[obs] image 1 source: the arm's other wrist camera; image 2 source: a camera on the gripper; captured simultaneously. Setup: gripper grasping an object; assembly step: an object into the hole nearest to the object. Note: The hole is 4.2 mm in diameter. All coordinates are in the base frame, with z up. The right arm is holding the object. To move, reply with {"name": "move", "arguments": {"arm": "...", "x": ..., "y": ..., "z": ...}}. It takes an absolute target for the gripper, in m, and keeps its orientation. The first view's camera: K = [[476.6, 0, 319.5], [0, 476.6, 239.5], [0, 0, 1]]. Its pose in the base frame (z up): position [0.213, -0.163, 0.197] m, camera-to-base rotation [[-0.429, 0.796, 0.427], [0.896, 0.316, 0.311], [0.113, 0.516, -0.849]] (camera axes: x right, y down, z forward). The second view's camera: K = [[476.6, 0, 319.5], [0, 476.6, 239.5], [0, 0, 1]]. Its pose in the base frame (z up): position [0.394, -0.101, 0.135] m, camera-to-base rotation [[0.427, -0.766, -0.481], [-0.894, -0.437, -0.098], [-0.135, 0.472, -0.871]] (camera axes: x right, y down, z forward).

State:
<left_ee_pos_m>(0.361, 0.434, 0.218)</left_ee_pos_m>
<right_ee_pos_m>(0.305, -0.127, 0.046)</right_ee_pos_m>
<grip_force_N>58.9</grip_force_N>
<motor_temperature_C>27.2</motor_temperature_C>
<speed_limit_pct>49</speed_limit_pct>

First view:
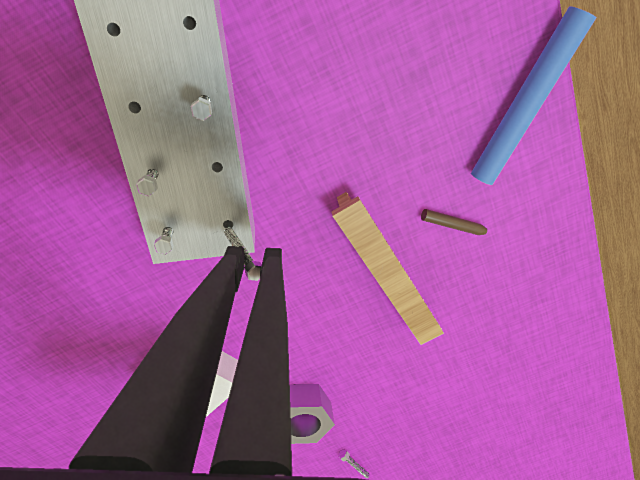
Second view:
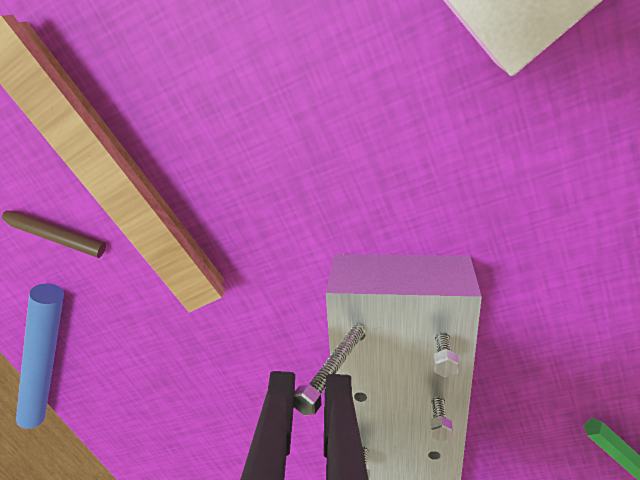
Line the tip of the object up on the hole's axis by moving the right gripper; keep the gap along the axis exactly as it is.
{"name": "move", "arguments": {"arm": "right", "x": 0.302, "y": -0.128, "z": 0.046}}
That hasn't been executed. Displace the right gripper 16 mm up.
{"name": "move", "arguments": {"arm": "right", "x": 0.305, "y": -0.127, "z": 0.062}}
